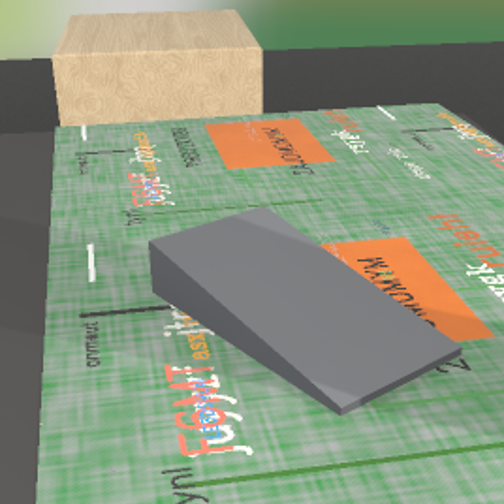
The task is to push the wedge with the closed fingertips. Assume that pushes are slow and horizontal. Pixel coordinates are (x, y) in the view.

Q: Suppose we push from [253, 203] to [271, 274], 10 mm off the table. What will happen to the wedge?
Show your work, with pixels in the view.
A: In the view, it goes mostly down.
The center of mass is at [272, 290]. Projected to the push's height, it's at [272, 283].
The push's line passes through the center of mass.
Pushing down, through the center of mass, slides it with almost no turn.
Answer: It slides along with almost no turn.
